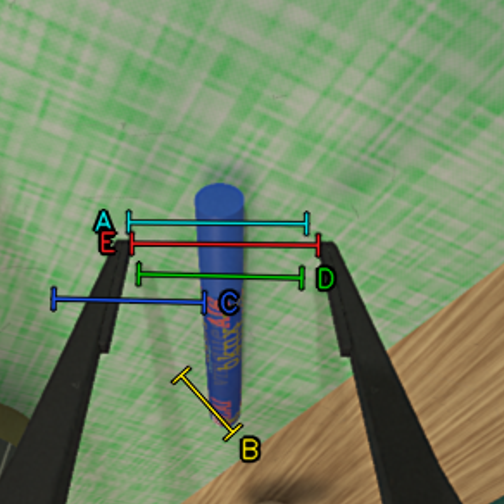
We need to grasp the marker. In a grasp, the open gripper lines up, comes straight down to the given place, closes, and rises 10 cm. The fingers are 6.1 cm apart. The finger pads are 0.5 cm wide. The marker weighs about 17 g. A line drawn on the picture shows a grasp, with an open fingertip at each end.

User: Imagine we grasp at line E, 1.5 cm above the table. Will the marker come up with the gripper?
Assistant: No
